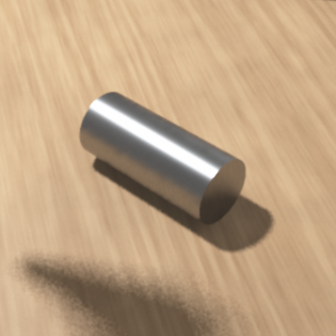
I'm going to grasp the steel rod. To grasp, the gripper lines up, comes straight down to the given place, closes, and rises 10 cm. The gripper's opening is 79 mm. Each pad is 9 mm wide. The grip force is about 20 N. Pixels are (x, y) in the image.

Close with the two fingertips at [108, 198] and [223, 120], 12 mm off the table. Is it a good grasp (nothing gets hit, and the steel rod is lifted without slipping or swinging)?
Yes
